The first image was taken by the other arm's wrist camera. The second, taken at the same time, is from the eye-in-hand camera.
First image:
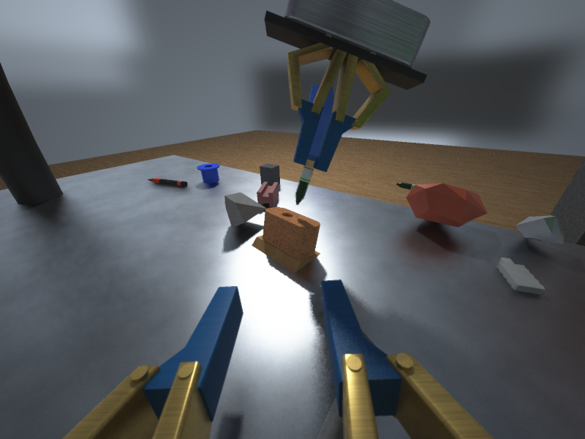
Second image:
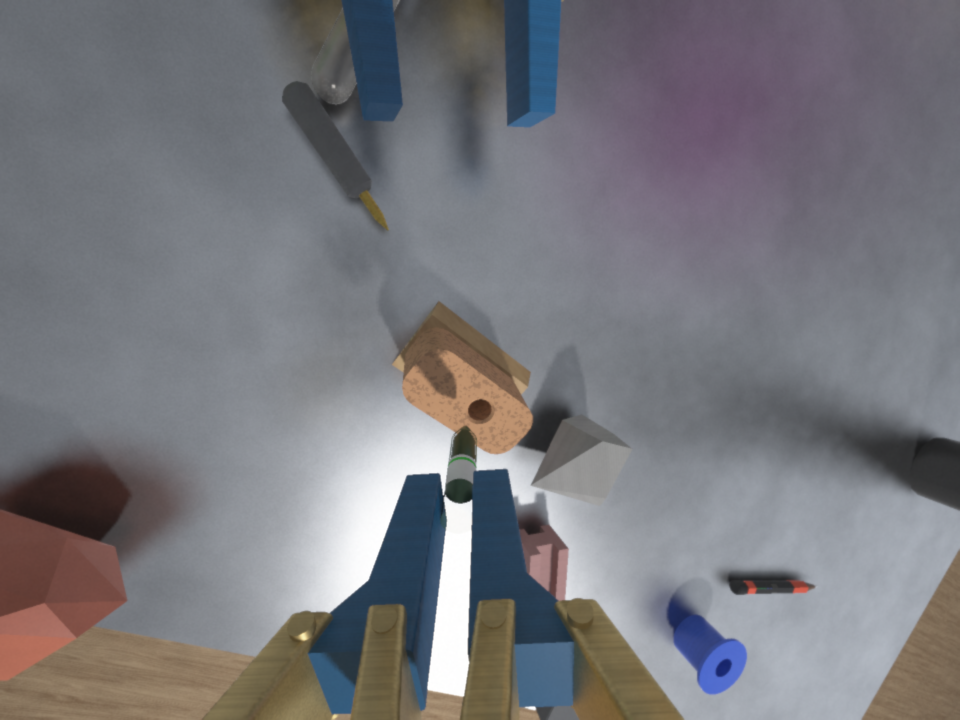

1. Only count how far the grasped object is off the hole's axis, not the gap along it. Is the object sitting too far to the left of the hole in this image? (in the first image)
No
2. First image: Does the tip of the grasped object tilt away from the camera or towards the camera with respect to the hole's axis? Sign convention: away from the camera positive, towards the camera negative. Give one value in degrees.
-1
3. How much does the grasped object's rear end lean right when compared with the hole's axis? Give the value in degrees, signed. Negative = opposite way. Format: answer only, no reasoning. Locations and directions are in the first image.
9
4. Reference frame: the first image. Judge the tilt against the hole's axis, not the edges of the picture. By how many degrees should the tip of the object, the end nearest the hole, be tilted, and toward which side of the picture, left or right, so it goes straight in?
9° to the right
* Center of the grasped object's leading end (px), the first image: (297, 204)
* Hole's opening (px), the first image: (287, 214)
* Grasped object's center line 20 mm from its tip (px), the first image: (303, 184)
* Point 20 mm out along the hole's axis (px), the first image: (290, 194)
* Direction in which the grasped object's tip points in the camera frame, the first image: [-0.29, 0.91, 0.30]
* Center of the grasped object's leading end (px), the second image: (465, 428)
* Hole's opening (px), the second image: (480, 411)
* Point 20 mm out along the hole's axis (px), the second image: (488, 438)
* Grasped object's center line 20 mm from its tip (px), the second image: (462, 460)
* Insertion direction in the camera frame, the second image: [-0.15, -0.36, 0.92]
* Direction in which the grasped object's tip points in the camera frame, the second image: [0.01, -0.38, 0.92]
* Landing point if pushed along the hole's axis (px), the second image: (462, 413)
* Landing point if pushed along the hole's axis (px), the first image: (295, 215)
